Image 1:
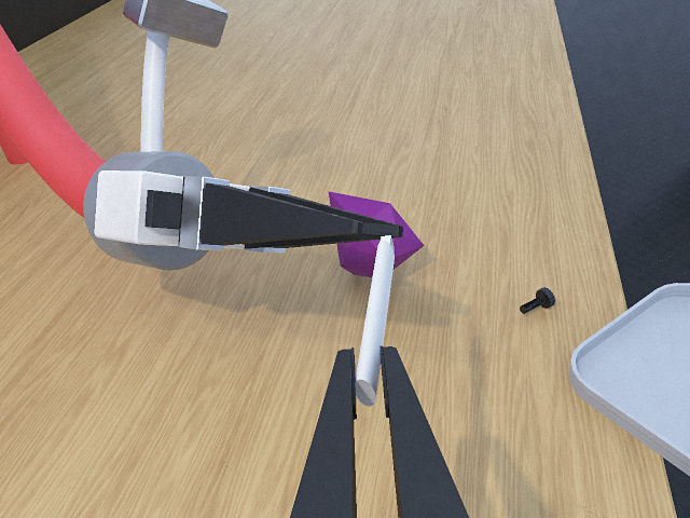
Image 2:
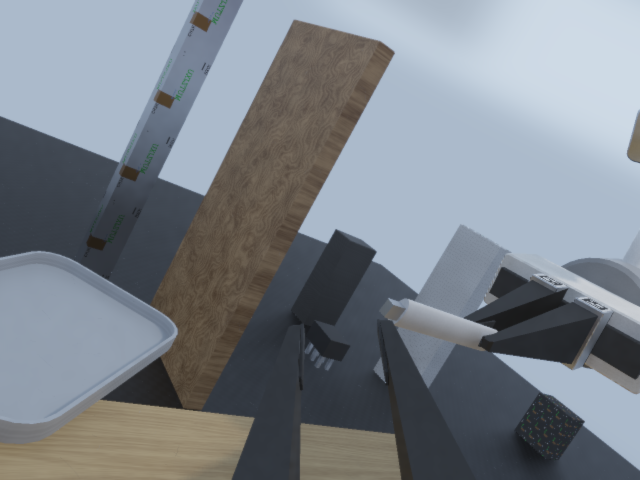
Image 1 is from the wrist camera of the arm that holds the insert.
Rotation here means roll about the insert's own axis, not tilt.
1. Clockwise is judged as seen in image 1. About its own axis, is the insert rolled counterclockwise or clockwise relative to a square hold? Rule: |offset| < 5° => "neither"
counterclockwise
